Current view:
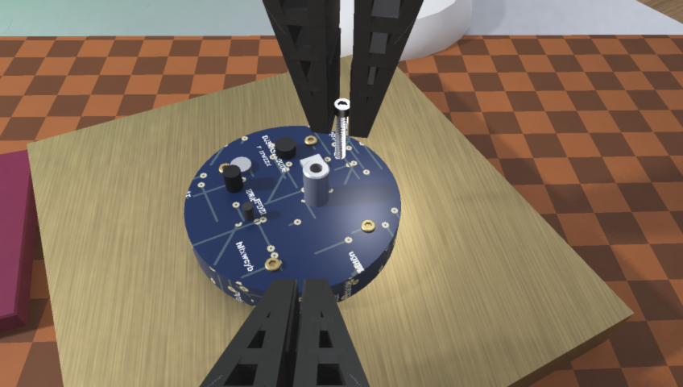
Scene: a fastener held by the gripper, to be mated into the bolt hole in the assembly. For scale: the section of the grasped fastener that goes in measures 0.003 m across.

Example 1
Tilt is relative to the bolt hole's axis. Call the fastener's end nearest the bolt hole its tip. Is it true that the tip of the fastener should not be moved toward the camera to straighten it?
No
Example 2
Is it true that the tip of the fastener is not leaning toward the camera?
Yes
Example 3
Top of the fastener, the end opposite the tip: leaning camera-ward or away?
Camera-ward
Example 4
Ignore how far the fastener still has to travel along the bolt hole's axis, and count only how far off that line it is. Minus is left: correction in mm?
-6.5 mm
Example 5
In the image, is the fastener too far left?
No
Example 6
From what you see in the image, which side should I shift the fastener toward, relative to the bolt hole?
The left
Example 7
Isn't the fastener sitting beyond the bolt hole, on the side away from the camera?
Yes
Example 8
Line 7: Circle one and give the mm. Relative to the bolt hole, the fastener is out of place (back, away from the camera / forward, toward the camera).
Back, away from the camera, 3.7 mm
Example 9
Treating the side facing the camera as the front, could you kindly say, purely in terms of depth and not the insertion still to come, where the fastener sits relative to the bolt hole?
Behind it
